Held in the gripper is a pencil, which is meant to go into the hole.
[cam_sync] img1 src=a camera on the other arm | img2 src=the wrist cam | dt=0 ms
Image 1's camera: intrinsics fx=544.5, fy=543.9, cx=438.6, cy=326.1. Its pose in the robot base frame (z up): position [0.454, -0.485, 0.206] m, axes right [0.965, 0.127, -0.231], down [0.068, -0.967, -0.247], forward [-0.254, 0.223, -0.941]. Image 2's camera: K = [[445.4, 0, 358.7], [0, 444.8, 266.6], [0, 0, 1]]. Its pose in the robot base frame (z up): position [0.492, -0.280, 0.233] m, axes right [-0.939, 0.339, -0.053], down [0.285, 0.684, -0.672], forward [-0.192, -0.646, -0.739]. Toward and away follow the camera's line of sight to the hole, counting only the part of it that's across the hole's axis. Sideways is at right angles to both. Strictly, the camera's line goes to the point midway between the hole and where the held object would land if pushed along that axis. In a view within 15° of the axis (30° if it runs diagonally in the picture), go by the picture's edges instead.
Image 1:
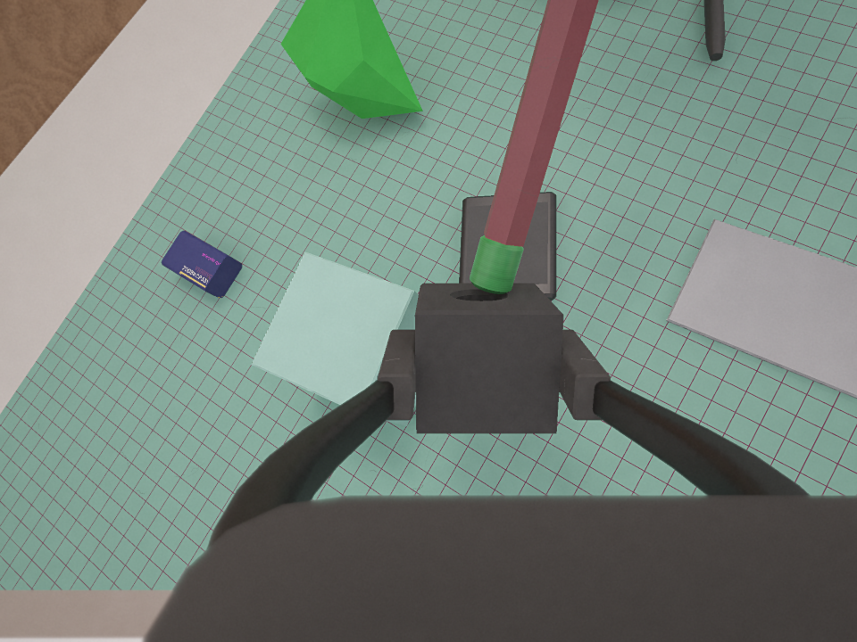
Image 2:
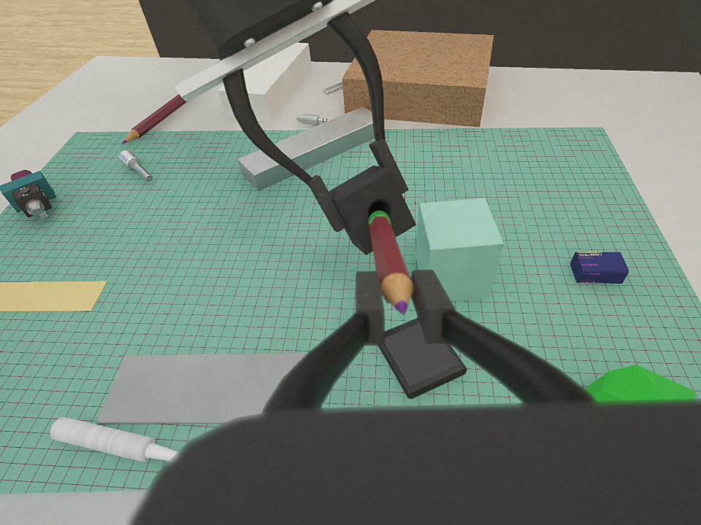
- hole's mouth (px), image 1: (479, 294)
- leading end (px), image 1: (489, 287)
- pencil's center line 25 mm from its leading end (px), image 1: (518, 188)
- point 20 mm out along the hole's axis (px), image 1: (480, 212)
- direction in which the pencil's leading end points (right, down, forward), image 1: [-0.23, 0.90, 0.37]
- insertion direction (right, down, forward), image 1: [0.00, 0.97, 0.26]
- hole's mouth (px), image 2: (380, 212)
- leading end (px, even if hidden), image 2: (378, 220)
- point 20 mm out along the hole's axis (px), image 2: (393, 219)
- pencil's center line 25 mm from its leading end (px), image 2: (381, 230)
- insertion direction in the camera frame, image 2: [-0.27, -0.28, 0.92]
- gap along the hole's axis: 1.3 mm
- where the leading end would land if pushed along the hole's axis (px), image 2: (378, 220)
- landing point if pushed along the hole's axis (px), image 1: (489, 292)
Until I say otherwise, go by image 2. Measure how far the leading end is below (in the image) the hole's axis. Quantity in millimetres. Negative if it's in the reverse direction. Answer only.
+4.0
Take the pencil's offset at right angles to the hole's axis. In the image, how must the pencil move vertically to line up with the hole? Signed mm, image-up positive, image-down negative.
+4.0 mm
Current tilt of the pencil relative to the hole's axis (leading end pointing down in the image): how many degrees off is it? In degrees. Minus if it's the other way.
-8
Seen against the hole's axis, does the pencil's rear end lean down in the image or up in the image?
down
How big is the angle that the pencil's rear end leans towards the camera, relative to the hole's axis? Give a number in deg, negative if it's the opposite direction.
+13
